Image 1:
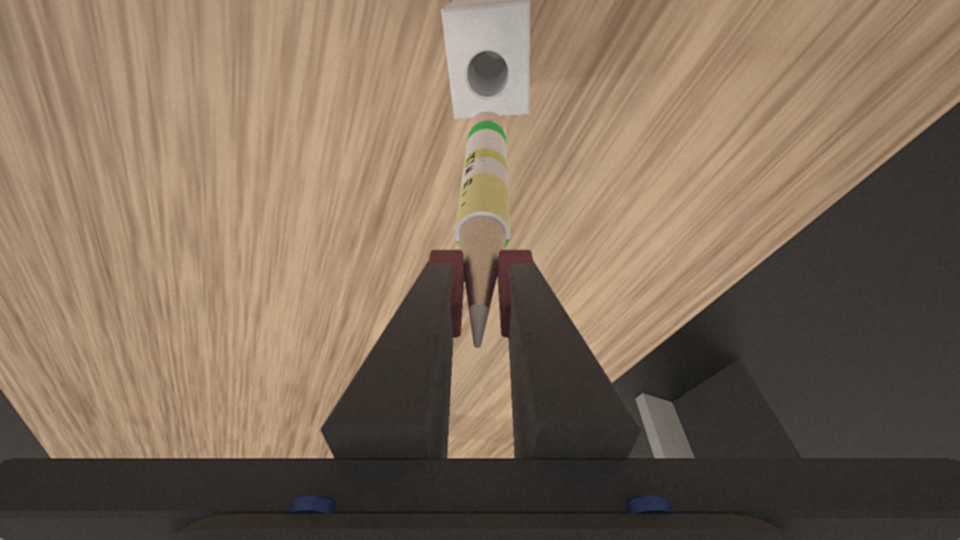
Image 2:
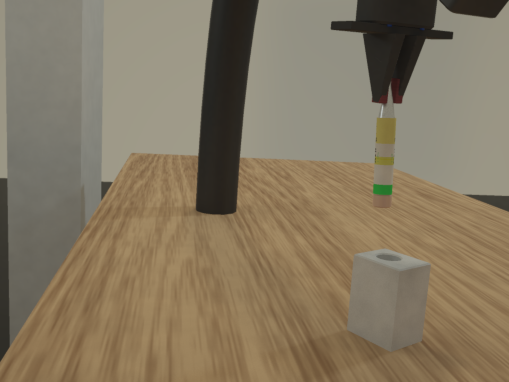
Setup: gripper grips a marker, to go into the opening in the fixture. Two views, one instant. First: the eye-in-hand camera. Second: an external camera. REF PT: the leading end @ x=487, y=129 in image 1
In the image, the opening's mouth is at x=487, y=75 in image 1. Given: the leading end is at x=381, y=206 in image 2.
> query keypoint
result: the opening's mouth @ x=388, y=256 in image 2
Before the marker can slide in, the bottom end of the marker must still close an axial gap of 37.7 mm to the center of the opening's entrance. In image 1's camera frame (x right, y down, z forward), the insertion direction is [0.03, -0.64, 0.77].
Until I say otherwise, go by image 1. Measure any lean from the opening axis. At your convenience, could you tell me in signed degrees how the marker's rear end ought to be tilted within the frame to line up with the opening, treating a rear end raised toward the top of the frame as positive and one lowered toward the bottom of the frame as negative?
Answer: +3°
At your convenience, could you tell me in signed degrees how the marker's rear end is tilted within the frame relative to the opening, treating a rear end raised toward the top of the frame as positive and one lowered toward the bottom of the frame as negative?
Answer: -3°
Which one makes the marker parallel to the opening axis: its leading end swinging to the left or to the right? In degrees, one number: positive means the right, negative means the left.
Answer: 0
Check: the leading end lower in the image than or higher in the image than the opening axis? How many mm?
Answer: 12.0 mm lower
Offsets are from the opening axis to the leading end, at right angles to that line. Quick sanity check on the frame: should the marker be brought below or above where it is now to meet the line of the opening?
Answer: Above
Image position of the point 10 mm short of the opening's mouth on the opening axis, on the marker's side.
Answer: x=487, y=80
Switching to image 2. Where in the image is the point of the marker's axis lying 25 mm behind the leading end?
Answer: x=383, y=175
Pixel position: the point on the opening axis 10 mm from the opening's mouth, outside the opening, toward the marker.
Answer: x=390, y=244
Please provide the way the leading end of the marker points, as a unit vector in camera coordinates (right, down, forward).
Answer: [-0.03, 0.99, 0.12]
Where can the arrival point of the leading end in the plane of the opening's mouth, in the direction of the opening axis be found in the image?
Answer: x=377, y=252
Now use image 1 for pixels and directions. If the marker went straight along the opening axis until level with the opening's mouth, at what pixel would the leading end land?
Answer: x=488, y=102
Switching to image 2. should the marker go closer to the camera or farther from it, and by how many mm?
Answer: closer to the camera, 7.7 mm
